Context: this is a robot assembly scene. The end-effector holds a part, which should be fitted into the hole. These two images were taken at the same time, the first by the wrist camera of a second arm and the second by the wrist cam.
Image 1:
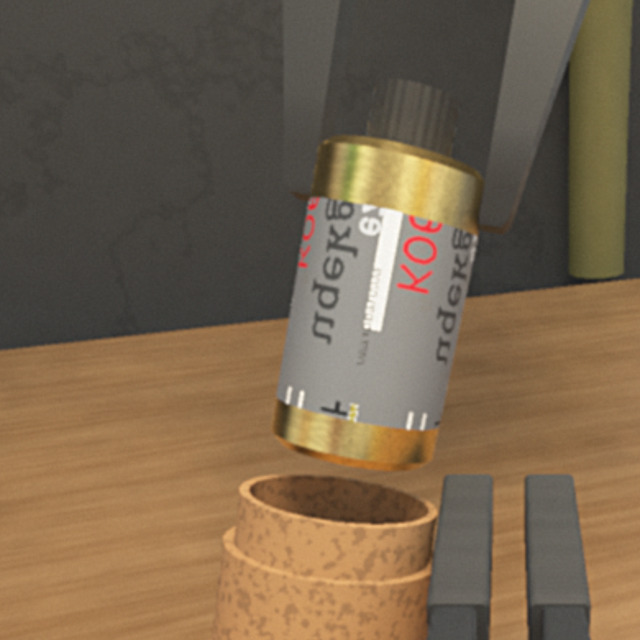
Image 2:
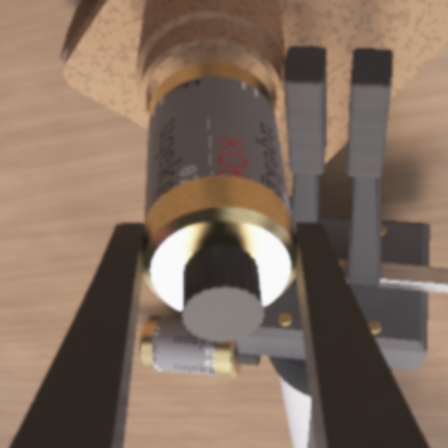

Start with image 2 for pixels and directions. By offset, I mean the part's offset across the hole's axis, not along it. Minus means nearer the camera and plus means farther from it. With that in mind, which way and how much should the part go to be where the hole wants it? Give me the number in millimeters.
+3.1 mm
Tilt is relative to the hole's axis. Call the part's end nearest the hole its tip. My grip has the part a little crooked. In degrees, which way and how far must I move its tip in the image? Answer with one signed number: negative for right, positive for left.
-2°
